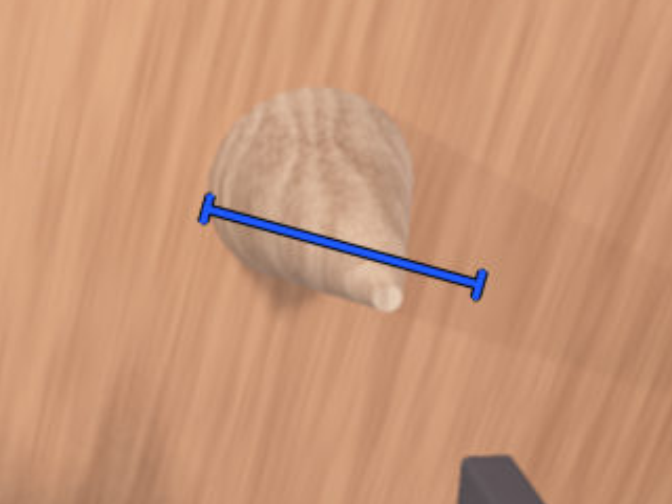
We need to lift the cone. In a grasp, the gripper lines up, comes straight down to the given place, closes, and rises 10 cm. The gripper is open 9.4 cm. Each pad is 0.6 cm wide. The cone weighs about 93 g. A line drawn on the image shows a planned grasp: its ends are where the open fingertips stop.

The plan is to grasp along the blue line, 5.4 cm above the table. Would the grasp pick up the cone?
Yes.
